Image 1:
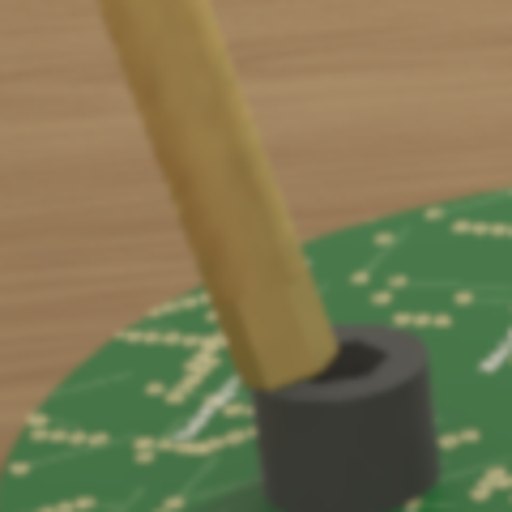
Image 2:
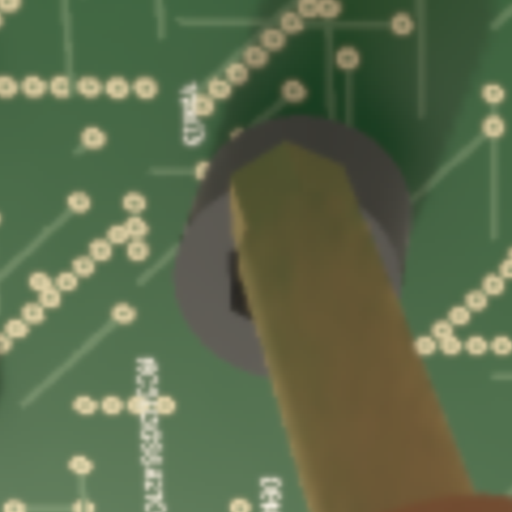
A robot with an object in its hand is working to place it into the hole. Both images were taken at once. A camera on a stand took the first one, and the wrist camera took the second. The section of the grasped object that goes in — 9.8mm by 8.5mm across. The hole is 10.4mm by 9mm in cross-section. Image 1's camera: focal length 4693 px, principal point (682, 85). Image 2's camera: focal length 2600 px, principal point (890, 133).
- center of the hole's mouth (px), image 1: (337, 361)
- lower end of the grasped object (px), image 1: (292, 373)
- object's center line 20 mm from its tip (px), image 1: (220, 183)
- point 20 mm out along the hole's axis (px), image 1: (314, 173)
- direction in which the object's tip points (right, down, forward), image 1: [0.31, 0.91, 0.27]
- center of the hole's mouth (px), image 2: (287, 281)
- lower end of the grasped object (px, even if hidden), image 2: (286, 196)
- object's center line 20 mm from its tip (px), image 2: (327, 313)
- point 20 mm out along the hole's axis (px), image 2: (256, 407)
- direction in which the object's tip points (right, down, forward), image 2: [-0.34, -0.39, 0.85]
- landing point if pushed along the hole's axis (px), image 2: (290, 180)
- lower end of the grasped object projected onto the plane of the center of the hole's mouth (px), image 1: (295, 401)

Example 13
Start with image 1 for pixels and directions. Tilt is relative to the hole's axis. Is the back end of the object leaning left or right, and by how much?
Left, 13°

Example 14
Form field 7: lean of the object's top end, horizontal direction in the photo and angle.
Left, 13°

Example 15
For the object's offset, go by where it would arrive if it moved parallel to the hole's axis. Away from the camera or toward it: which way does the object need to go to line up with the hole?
away

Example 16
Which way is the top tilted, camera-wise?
Away from the camera.

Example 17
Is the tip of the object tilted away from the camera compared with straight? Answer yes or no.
no
